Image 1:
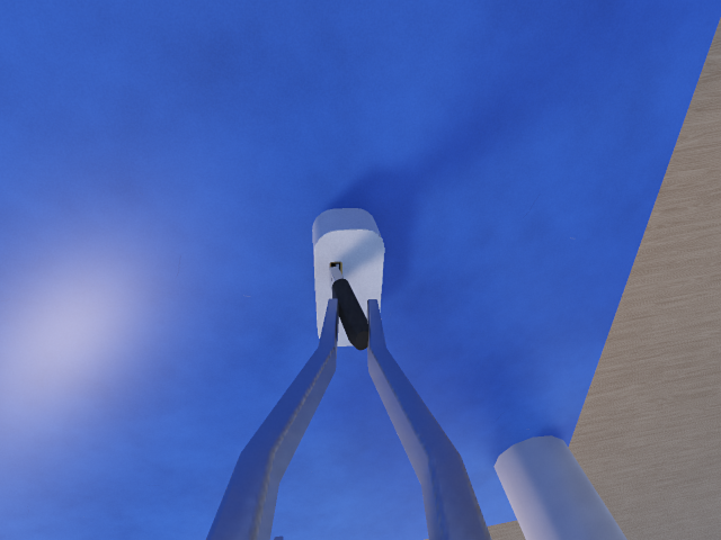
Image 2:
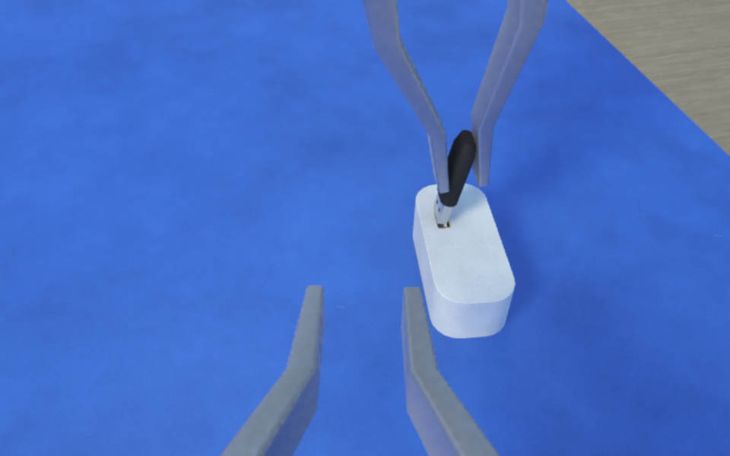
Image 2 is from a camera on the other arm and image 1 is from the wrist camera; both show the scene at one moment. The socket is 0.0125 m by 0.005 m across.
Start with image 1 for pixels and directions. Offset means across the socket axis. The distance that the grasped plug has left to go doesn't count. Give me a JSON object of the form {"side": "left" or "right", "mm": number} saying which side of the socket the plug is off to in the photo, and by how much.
{"side": "left", "mm": 1.4}

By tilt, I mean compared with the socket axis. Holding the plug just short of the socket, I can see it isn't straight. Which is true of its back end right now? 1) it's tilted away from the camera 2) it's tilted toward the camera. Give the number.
1

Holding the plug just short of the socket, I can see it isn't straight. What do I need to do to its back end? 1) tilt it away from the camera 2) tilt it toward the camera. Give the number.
2

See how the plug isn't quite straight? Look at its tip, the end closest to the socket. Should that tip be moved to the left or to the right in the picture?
Right

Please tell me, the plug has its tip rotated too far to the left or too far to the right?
Too far to the left.
